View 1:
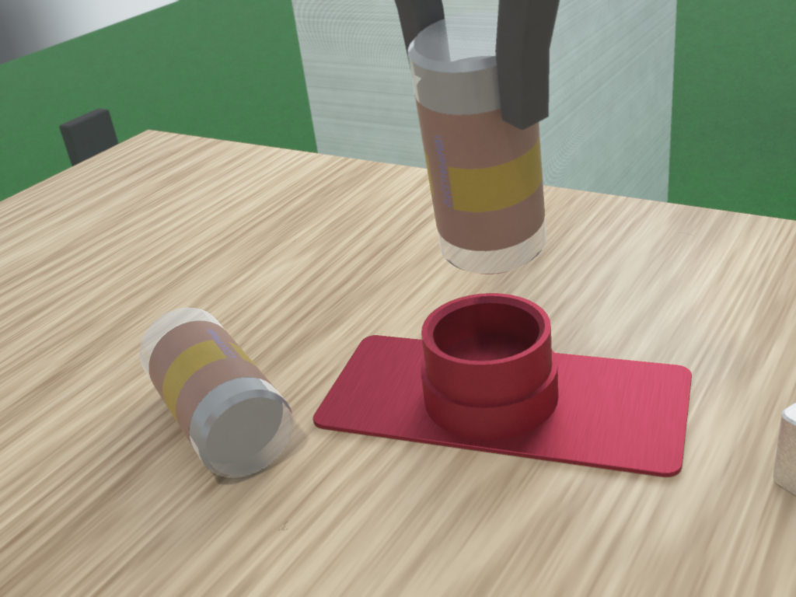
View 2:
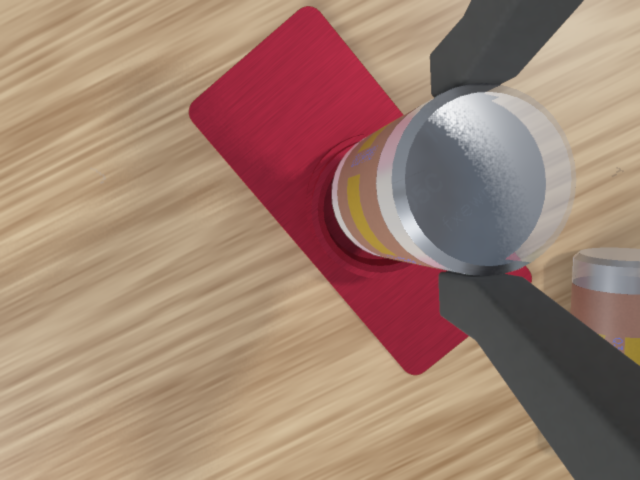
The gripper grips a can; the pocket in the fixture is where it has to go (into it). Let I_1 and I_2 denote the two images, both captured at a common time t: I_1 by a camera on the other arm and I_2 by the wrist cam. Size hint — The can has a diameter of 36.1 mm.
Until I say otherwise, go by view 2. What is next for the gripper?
Swing the can's rear end 7° left and 6° toward the bottom of the picture, pivoting on its leading end. Shift the can 8 mm toward the bottom of the picture. Then slide it straight in.
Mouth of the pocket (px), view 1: [485, 326]
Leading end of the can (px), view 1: [493, 244]
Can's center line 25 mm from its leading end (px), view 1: [486, 183]
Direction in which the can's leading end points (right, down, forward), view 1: [0.16, 0.75, 0.64]
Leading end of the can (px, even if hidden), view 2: [393, 194]
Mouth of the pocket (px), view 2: [381, 209]
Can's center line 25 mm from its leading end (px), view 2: [416, 191]
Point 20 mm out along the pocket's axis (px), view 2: [388, 215]
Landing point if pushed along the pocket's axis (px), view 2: [380, 186]
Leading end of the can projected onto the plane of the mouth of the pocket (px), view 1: [499, 335]
